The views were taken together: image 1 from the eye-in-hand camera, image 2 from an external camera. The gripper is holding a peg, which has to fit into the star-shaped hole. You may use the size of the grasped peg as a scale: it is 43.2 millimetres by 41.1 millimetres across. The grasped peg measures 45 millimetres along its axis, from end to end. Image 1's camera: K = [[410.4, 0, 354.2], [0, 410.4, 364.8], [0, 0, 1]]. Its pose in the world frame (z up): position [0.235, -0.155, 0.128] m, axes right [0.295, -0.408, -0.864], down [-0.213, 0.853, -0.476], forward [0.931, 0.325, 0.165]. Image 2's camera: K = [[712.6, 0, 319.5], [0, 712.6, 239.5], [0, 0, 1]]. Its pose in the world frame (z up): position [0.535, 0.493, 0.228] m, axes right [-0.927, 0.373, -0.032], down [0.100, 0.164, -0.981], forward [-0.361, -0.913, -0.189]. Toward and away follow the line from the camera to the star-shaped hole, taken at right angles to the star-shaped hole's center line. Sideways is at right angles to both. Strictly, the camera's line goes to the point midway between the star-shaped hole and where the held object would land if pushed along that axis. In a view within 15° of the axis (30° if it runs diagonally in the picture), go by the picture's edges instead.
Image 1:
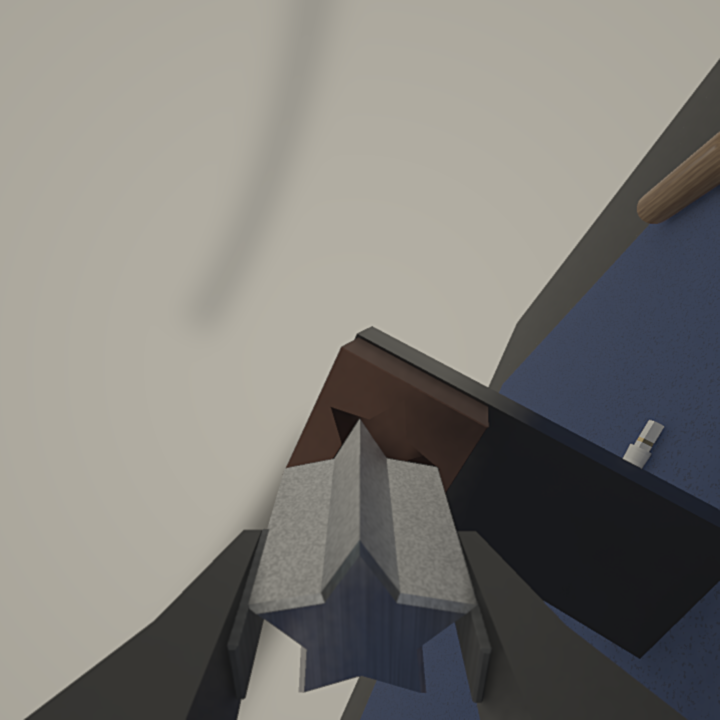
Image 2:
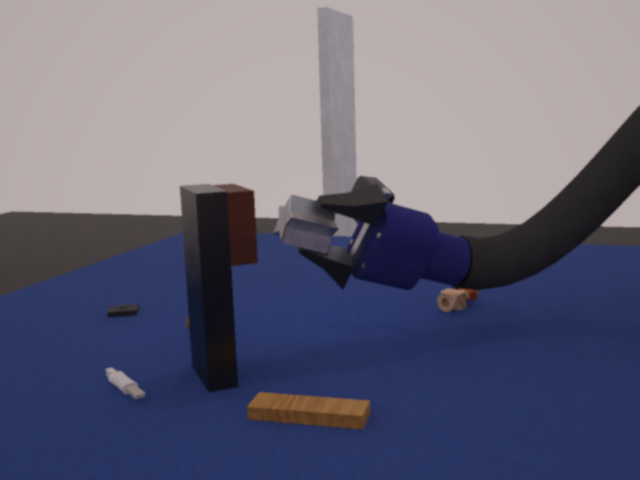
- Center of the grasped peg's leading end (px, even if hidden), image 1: (360, 485)
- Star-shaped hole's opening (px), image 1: (375, 453)
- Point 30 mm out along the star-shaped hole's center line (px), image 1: (351, 493)
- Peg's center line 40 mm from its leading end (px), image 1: (361, 612)
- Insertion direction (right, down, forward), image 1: [0.30, -0.21, 0.93]
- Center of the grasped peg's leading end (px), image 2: (282, 218)
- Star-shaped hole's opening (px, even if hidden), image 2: (245, 221)
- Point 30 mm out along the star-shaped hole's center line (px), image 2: (279, 218)
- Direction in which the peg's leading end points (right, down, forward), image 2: [-0.89, -0.22, -0.39]
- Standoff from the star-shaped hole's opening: 36 mm
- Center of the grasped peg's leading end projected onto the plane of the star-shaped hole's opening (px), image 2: (243, 222)
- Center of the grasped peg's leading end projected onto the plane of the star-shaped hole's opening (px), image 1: (387, 439)
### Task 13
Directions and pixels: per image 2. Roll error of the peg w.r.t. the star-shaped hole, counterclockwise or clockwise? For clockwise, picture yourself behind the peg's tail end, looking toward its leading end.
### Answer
Counterclockwise
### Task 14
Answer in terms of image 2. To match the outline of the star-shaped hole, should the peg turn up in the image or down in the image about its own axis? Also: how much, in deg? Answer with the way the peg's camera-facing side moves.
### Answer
Up, 25°
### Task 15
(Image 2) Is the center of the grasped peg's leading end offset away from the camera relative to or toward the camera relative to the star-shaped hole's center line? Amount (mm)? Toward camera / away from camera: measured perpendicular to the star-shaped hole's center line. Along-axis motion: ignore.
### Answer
Away, 8 mm
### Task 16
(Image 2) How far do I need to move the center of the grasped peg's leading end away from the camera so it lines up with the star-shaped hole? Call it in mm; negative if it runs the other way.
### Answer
-8
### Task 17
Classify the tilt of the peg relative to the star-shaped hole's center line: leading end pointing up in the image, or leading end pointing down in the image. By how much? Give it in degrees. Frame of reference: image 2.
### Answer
Up, 18°
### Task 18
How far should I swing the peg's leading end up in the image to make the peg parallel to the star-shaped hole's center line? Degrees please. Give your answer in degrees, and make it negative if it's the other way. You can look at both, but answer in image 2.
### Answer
-18
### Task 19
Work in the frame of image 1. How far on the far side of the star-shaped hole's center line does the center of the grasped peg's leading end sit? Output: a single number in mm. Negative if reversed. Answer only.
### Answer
-8
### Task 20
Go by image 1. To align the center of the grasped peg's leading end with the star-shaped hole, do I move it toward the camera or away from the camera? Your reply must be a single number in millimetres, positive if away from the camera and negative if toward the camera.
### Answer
8
